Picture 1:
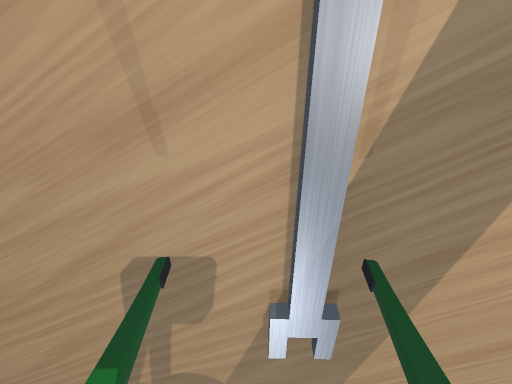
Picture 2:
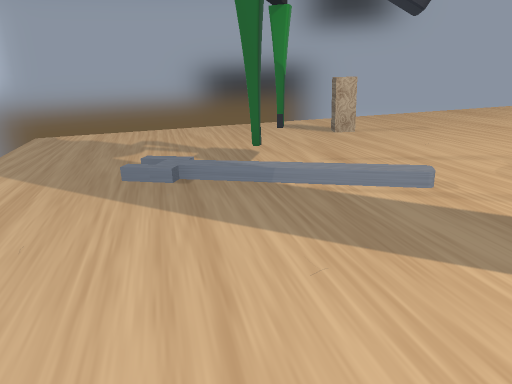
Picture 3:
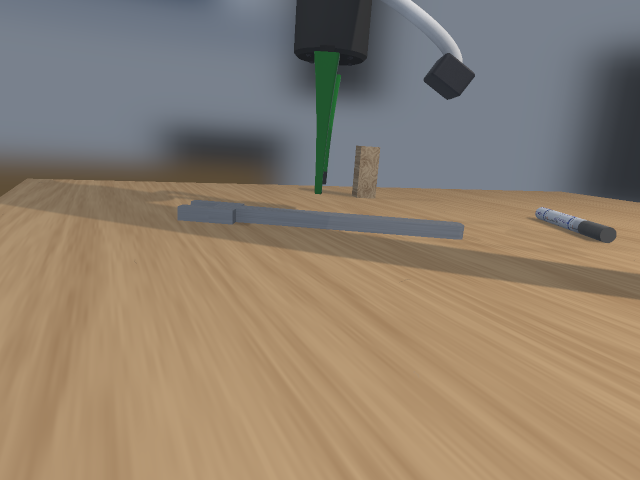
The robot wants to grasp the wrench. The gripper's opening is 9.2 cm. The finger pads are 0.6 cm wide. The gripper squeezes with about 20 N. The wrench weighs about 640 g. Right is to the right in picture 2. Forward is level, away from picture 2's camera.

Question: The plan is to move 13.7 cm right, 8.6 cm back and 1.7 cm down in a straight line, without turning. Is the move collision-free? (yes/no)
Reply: yes
